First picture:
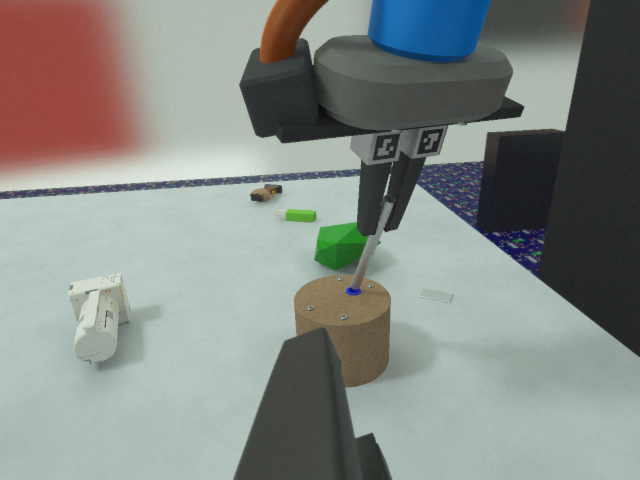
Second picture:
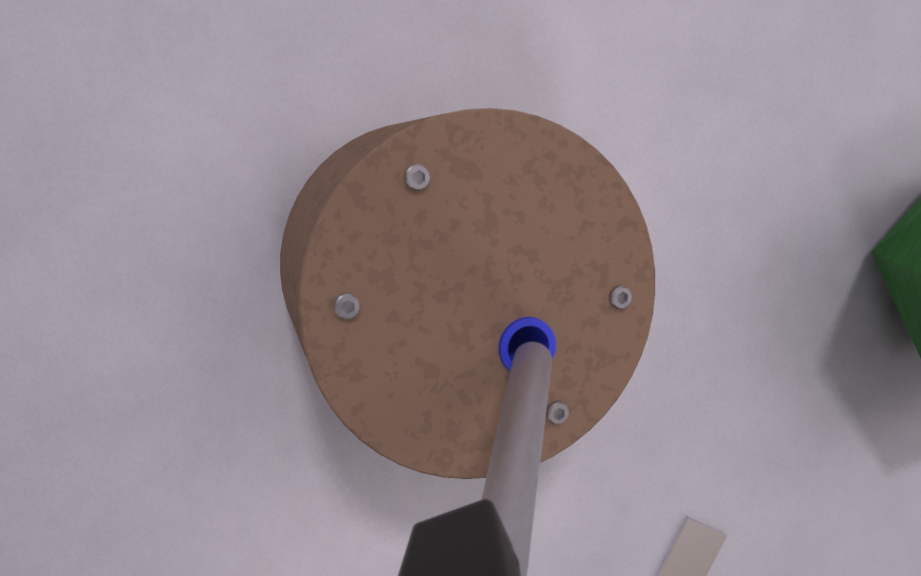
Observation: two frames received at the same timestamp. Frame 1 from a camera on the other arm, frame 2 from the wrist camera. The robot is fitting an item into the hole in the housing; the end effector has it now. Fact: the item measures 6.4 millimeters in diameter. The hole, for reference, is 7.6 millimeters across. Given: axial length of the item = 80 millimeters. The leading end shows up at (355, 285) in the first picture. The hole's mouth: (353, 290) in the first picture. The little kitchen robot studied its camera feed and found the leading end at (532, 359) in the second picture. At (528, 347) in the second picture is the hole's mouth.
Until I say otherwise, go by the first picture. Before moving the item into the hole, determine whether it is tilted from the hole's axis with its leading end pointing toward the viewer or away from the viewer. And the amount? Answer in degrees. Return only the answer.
Away, 25 degrees
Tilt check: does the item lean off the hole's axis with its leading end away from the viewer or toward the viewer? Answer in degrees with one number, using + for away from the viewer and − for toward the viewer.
25
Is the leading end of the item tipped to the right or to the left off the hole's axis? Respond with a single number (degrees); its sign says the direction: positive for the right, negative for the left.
-13
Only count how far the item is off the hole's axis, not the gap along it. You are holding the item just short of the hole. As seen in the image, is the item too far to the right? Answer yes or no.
Yes
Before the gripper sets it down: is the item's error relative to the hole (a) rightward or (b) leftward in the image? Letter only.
a
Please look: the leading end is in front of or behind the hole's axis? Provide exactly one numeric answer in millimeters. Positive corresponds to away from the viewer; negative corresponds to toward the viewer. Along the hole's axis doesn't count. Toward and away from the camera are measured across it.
-1
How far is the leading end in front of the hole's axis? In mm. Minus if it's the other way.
1
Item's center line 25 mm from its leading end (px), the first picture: (364, 263)
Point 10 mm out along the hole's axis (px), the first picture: (353, 277)
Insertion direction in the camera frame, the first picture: [0.04, 0.92, 0.39]
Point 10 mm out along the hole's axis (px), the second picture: (552, 362)
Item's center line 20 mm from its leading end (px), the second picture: (522, 419)
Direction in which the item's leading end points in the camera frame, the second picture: [0.16, -0.34, 0.93]
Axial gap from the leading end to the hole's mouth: 4 mm
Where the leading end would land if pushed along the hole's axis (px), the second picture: (524, 354)
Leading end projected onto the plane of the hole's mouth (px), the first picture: (355, 290)
